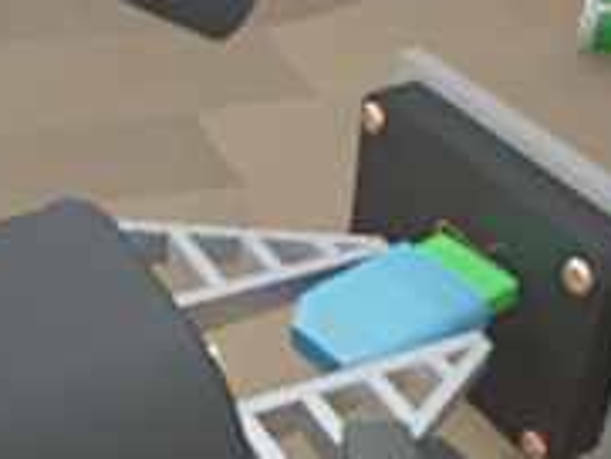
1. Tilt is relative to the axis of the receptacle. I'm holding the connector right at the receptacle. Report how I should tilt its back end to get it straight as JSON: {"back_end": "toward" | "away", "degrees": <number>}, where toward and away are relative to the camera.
{"back_end": "away", "degrees": 4}
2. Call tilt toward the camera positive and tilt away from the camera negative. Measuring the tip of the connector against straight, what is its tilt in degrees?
-4°
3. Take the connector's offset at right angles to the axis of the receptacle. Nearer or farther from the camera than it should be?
nearer
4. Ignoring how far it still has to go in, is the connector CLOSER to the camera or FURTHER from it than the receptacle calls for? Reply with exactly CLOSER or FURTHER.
CLOSER
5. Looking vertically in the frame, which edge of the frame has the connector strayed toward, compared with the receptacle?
The bottom edge
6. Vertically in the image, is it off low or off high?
Low
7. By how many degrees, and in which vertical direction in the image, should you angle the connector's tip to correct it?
7° down
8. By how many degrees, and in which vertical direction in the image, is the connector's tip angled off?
7° up
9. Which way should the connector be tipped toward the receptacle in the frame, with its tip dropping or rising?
dropping
